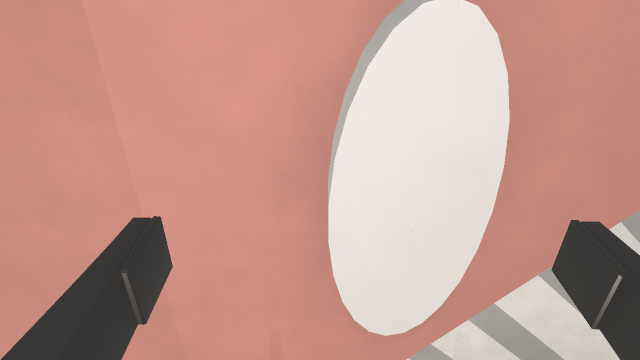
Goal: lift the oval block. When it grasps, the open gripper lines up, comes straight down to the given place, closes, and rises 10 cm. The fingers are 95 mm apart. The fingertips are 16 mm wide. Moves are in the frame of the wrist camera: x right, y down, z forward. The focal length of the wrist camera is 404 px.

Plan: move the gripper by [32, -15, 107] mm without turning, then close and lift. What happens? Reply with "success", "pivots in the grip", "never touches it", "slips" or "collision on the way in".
success

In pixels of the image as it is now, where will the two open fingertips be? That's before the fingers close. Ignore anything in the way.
[311, 179] and [498, 181]

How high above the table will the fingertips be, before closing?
5 mm

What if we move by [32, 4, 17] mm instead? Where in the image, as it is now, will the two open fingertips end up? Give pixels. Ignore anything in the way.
[304, 247] and [638, 250]
